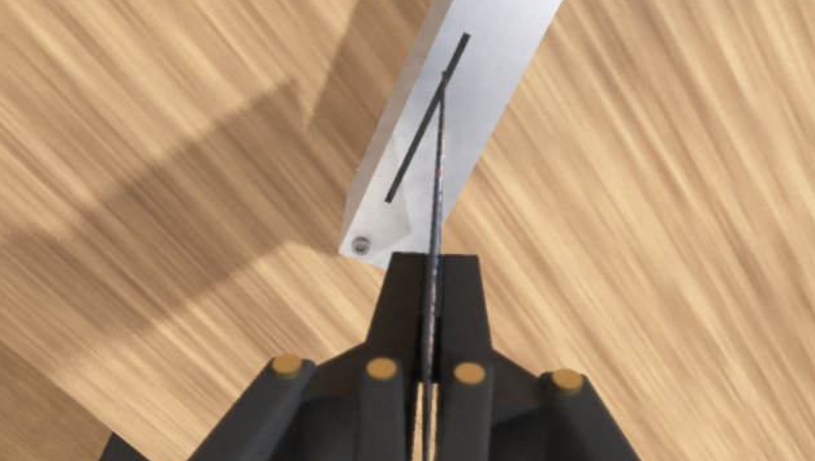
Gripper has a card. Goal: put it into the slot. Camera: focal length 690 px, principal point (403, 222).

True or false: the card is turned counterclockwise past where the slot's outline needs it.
True
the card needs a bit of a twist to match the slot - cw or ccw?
cw
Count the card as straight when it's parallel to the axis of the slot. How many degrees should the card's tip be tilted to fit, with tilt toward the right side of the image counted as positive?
-6°
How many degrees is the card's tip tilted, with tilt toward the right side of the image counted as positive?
6°
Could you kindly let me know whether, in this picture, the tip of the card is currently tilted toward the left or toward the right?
The tip is tilted toward the right.
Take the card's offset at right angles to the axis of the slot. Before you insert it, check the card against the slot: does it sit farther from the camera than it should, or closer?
Farther
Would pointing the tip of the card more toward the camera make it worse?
Yes
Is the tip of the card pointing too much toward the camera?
Yes
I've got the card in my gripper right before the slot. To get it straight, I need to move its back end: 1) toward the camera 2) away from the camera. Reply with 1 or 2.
1
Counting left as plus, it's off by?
-3.5 mm
